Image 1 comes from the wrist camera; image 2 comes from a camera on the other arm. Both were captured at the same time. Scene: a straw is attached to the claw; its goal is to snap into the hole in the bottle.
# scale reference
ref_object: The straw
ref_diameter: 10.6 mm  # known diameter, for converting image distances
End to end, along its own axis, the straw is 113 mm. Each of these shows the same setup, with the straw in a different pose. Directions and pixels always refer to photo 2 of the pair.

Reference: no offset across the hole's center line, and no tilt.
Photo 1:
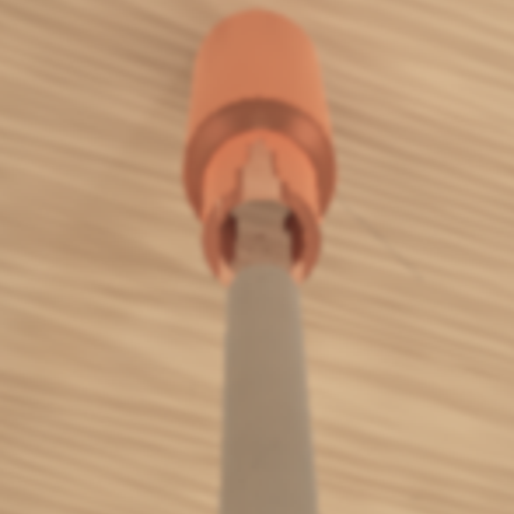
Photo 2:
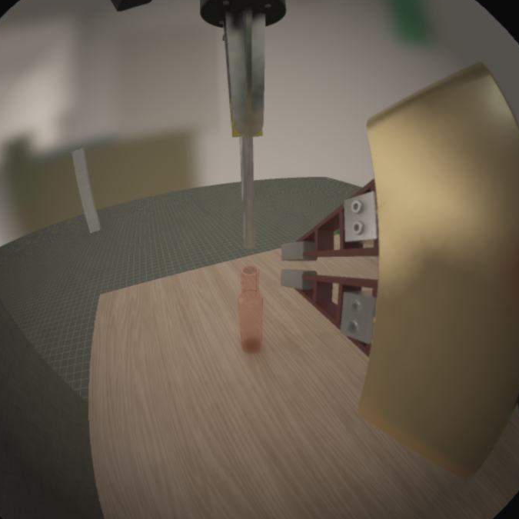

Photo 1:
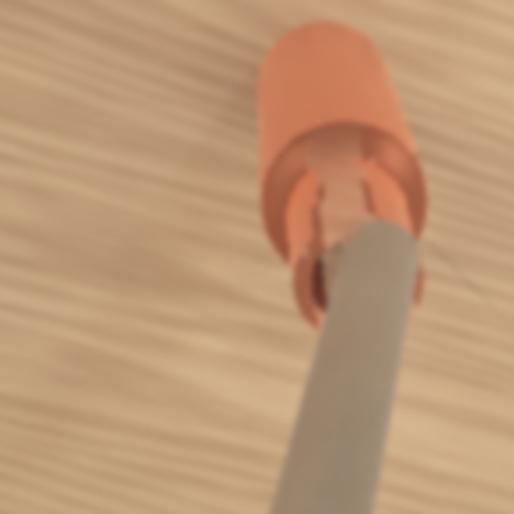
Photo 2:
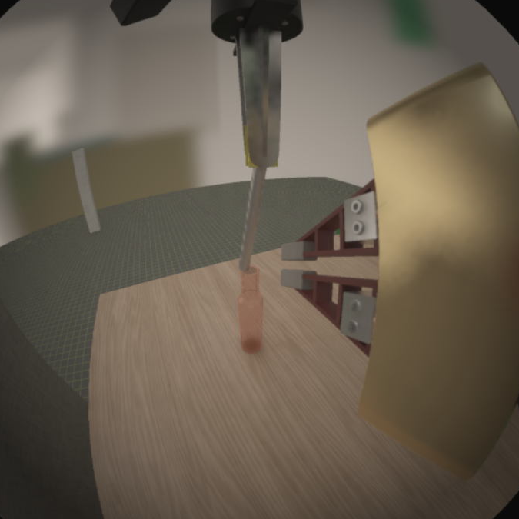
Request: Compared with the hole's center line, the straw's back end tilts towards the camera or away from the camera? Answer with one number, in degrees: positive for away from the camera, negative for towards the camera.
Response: -4
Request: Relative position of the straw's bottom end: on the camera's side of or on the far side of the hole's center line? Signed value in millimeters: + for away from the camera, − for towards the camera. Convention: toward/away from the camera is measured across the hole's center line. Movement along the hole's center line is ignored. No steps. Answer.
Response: -1.3

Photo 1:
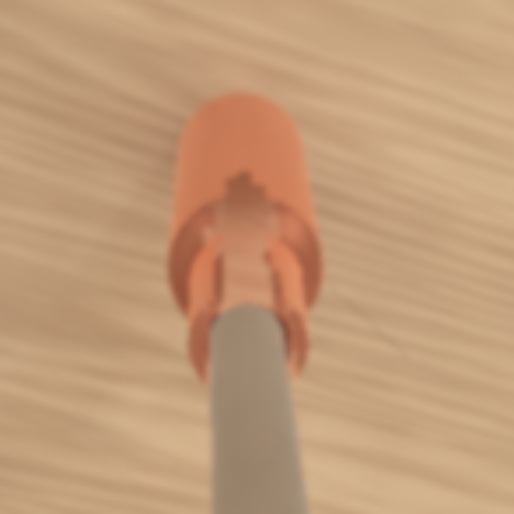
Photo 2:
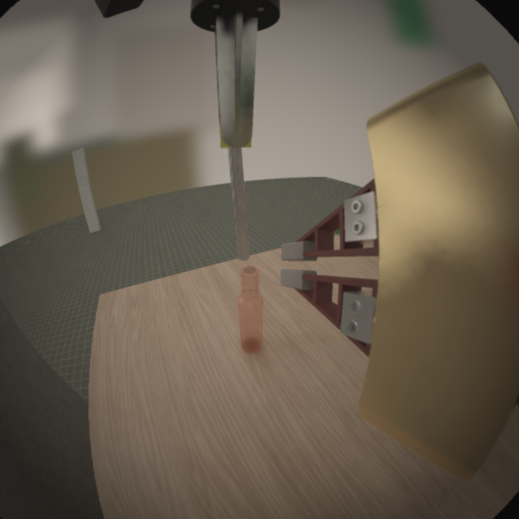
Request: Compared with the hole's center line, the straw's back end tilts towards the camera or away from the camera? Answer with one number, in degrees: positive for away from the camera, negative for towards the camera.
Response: -1
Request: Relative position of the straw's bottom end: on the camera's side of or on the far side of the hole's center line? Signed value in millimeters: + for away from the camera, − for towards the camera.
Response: -5.2

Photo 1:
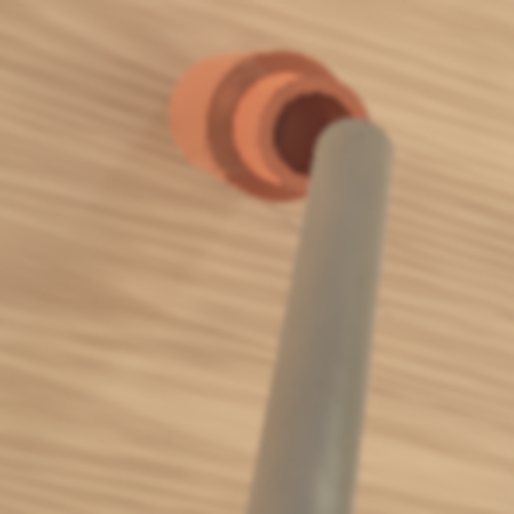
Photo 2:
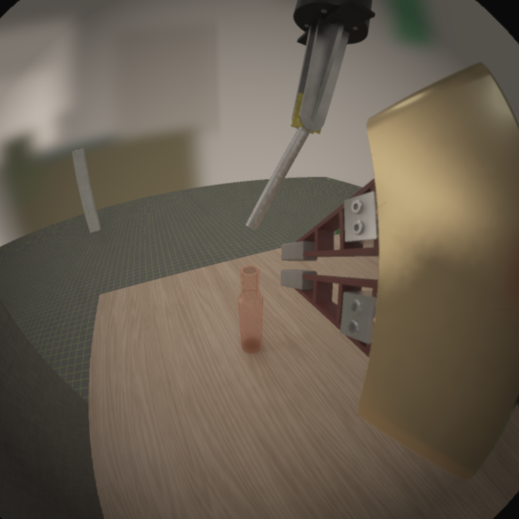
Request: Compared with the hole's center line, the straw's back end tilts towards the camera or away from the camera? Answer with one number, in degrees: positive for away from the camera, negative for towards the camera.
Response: 7
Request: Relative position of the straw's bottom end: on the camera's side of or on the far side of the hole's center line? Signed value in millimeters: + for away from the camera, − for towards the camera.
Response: -1.2
